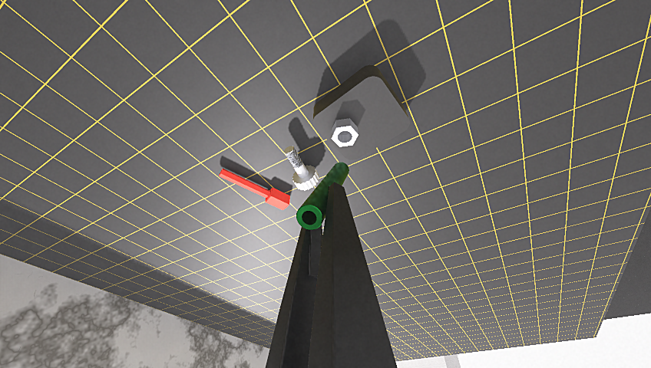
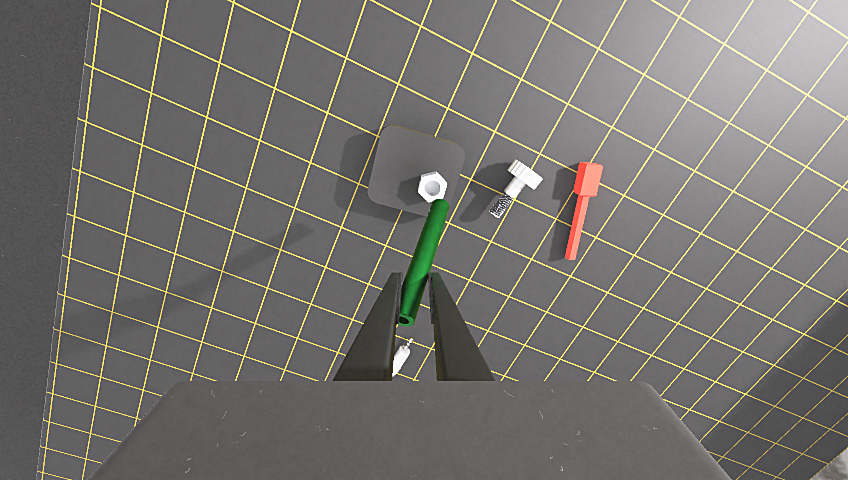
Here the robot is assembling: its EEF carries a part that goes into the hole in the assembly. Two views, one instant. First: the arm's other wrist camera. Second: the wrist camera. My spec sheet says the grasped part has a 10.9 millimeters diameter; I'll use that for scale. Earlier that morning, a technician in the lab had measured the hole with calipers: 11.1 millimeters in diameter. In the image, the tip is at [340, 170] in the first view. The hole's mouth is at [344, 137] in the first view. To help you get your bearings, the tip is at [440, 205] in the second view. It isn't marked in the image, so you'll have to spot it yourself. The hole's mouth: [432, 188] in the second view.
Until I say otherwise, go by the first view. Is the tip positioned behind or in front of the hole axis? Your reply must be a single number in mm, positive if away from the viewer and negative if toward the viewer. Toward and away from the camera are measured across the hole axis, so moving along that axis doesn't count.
0.6
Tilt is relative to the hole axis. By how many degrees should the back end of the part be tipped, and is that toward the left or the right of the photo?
9°, toward the right.
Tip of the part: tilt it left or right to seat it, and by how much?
Left by 9°
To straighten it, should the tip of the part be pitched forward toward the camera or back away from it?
The tip should be pitched forward toward the camera.
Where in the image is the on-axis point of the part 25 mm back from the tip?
[334, 180]
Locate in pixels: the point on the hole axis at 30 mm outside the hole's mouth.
[347, 163]
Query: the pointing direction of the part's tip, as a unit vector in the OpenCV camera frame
[0.22, -0.29, 0.93]
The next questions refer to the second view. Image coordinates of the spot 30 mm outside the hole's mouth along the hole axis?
[434, 198]
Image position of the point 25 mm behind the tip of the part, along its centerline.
[430, 235]
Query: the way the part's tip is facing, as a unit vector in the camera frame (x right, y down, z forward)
[0.25, -0.72, 0.65]
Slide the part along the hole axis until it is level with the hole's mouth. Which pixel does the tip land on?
[437, 192]
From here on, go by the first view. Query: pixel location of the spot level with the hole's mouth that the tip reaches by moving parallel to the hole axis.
[339, 138]
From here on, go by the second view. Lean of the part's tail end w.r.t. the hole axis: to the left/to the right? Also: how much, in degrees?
15 degrees left
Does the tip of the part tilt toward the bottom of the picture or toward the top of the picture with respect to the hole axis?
Up
